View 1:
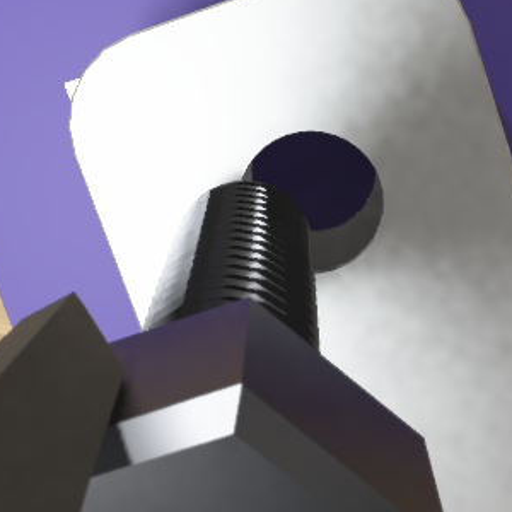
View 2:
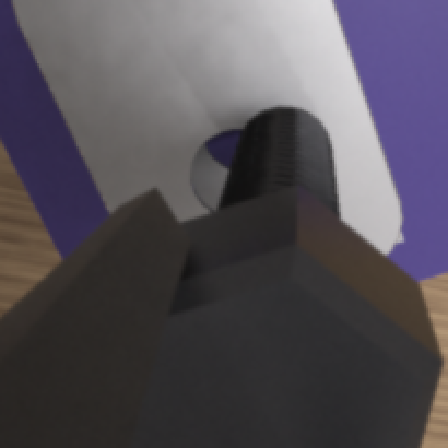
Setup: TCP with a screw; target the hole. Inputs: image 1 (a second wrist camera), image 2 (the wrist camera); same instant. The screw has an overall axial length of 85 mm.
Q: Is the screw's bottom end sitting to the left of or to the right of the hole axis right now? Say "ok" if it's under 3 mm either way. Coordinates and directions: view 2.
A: Right
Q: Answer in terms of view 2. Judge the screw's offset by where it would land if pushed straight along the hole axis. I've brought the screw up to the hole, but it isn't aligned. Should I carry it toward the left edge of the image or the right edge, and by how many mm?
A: The left edge, 9.0 mm
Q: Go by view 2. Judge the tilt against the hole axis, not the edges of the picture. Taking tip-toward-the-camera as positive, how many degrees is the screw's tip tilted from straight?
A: -4 degrees
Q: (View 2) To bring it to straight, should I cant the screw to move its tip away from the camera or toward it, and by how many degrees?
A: Tip toward the camera, 4°
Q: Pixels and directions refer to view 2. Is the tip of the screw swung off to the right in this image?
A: Yes.
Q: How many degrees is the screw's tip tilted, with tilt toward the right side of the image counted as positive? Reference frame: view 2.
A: 2°
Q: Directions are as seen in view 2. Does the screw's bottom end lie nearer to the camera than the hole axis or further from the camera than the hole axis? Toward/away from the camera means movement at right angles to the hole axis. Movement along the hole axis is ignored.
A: Nearer
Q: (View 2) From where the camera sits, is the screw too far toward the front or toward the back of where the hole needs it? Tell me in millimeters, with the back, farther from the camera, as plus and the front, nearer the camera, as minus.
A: -6.5 mm
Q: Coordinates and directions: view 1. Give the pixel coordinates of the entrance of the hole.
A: (310, 203)
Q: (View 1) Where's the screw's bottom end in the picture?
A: (244, 244)
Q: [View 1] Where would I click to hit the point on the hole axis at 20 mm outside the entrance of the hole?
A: (307, 235)
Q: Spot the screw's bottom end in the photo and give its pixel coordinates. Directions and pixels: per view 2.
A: (285, 150)
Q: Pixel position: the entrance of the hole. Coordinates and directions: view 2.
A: (240, 175)
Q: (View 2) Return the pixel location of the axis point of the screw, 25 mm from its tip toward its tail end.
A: (281, 194)
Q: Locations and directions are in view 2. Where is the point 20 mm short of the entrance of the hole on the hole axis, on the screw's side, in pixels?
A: (235, 219)
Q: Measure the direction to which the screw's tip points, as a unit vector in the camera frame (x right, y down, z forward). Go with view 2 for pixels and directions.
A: [0.00, -0.24, 0.97]
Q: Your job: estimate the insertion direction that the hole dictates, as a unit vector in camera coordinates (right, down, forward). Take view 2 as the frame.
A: [-0.04, -0.31, 0.95]
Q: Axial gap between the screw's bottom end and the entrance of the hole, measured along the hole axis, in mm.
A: 0.9 mm
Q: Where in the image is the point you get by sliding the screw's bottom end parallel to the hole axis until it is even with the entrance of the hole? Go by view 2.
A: (285, 148)
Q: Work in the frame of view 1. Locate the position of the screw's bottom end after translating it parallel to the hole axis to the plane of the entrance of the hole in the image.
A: (245, 242)
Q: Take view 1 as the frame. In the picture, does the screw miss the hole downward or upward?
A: It misses downward in the picture.
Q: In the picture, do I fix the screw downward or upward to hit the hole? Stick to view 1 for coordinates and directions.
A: Fix it upward in the picture.
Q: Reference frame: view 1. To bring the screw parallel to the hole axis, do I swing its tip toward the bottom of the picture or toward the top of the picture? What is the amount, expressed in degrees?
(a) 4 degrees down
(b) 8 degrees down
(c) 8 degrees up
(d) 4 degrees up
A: a
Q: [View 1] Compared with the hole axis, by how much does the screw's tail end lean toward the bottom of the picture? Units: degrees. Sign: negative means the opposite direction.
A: +4
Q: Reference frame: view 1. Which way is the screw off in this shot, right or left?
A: It's off to the left.
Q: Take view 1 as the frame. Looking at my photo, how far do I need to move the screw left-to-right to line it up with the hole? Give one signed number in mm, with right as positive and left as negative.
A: +9.4 mm
